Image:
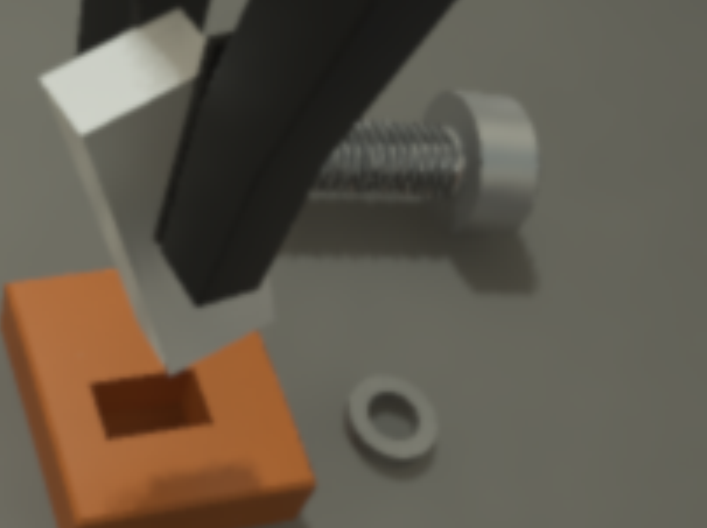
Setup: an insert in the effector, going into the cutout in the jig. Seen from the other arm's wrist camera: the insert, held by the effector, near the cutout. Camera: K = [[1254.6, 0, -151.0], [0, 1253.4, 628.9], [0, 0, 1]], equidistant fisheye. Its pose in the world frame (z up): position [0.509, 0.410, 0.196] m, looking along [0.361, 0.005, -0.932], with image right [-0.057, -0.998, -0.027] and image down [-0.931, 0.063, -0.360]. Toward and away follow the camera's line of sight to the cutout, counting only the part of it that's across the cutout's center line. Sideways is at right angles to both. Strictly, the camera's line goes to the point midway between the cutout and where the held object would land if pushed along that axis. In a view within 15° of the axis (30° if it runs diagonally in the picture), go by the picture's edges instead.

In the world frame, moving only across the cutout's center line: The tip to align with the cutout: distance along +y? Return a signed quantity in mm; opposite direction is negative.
+2.5

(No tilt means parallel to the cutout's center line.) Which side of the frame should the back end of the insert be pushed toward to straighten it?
Right

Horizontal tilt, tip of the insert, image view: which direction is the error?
Right

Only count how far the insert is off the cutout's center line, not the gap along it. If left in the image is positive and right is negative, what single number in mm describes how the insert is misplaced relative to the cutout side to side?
-3.9 mm

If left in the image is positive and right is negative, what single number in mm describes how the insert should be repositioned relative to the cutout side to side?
+3.9 mm

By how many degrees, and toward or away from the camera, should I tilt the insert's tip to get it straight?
12.0 degrees, toward the camera.

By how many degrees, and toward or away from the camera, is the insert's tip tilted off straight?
12.0 degrees, away from the camera.

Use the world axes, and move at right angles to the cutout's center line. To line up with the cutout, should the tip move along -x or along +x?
+x

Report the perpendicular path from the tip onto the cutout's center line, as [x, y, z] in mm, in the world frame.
[3.7, 2.5, 0.0]

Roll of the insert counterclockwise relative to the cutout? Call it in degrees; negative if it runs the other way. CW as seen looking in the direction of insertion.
+10.4

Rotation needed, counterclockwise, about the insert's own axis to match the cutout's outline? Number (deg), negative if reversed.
-10.4

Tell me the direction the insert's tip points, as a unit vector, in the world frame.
[0.04, -0.36, -0.93]

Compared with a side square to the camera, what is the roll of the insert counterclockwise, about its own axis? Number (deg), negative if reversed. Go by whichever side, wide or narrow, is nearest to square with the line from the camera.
+15.5
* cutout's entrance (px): (151,403)
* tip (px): (206,321)
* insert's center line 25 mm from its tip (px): (180,230)
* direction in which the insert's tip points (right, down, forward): [0.38, 0.28, 0.88]
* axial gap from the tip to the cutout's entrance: 29.8 mm
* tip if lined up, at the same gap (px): (186,301)
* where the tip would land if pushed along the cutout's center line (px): (168,421)
